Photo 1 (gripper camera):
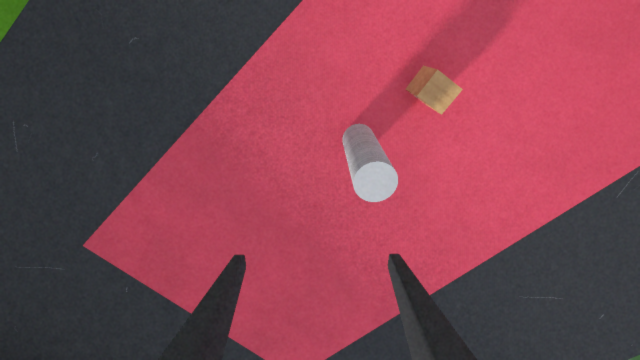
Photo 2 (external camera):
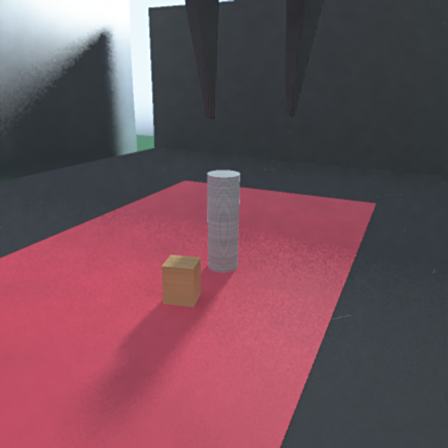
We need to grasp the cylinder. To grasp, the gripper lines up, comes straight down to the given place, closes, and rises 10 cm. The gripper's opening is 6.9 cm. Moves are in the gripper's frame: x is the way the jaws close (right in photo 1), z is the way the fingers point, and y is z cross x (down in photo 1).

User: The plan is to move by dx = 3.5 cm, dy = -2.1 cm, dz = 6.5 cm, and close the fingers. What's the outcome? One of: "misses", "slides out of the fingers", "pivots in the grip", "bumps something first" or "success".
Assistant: success

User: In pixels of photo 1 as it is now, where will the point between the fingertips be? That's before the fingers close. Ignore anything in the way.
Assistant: (371, 167)

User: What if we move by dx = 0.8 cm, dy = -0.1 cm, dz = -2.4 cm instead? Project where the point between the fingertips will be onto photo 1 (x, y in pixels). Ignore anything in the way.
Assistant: (337, 298)

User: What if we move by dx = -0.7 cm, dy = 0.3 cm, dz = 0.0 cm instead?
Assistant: (302, 265)

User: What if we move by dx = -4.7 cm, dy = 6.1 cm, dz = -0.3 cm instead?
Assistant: (234, 349)

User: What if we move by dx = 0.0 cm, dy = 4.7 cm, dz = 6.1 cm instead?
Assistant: (317, 255)
